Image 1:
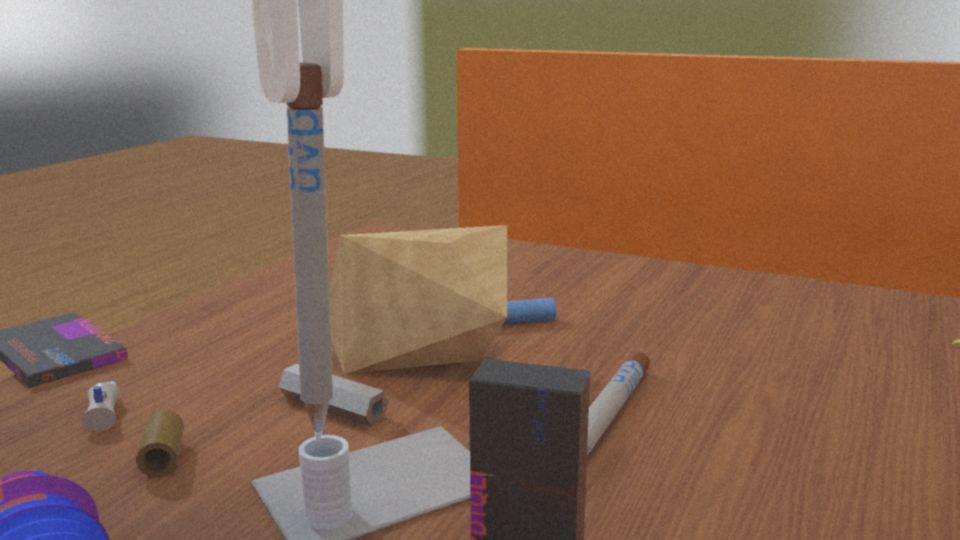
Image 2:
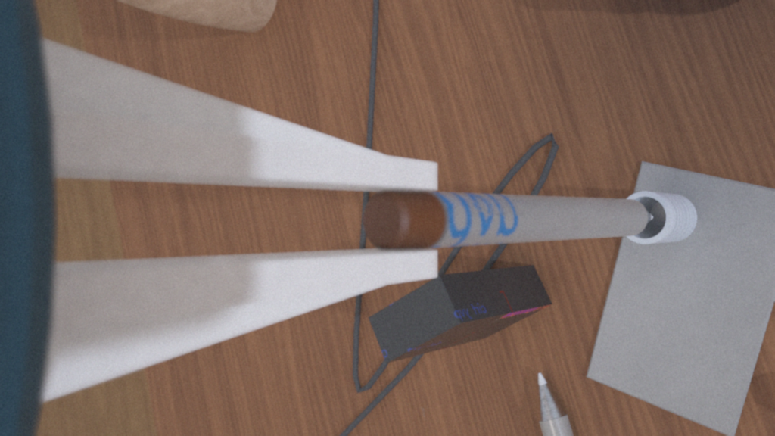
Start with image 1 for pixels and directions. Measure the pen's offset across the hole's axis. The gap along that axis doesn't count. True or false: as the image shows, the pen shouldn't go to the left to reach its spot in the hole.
True

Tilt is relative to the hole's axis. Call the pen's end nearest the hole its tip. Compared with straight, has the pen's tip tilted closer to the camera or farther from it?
Farther from the camera.

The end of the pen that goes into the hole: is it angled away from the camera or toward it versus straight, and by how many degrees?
Away from the camera, 2°

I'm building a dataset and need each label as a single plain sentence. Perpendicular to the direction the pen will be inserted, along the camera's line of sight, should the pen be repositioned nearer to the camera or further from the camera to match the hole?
It should be repositioned nearer to the camera.

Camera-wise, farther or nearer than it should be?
Farther

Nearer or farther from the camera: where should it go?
nearer

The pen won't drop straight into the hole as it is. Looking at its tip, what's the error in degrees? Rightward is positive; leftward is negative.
-2°
